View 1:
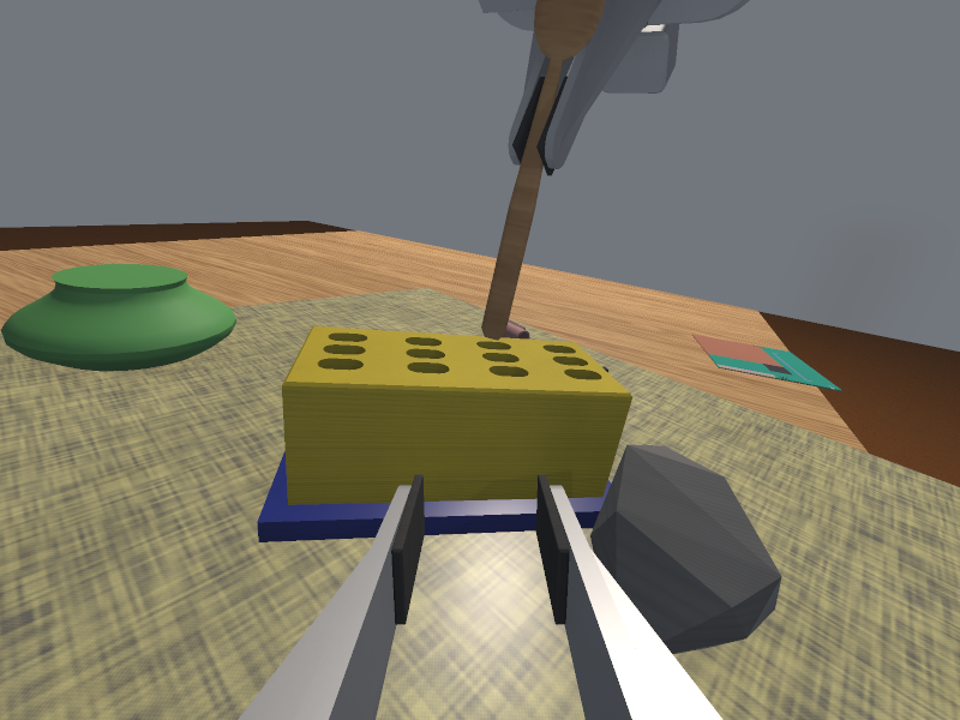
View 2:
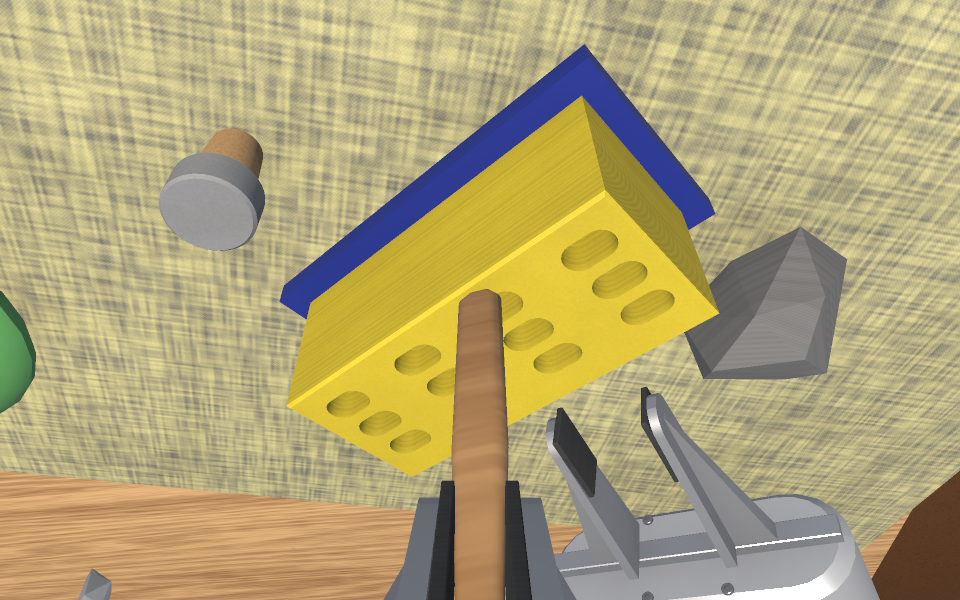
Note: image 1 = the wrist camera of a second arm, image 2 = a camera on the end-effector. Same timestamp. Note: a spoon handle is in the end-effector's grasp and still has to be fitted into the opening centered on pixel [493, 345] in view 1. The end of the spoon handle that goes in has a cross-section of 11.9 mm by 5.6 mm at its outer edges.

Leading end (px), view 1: (491, 338)
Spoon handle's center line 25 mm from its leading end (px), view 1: (503, 286)
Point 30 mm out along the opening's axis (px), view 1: (503, 280)
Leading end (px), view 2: (480, 295)
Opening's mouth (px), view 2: (497, 309)
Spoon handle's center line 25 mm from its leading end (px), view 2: (480, 348)
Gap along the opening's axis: 1 mm
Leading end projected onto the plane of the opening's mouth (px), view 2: (479, 294)
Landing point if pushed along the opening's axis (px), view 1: (491, 339)

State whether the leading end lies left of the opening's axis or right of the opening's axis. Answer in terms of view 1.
Left

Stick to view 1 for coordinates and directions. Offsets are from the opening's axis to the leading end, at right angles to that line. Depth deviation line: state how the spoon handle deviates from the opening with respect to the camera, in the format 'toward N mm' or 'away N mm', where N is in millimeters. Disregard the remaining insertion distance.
away 8 mm

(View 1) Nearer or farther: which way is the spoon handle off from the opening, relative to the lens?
Farther

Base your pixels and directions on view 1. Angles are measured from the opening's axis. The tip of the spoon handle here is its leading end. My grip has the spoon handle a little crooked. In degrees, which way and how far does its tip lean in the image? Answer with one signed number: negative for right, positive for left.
5°

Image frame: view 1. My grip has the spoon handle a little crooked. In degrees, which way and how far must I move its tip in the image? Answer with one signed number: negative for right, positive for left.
-5°

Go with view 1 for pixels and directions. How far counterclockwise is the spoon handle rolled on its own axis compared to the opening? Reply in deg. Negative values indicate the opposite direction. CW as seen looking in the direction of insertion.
-26

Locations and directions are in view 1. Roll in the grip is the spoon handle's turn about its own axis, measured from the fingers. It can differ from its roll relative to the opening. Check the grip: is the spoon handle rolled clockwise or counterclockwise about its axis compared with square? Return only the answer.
Counterclockwise

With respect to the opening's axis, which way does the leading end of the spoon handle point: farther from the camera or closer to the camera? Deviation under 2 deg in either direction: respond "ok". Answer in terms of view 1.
Closer

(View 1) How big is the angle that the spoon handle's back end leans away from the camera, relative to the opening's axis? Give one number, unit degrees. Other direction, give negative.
11
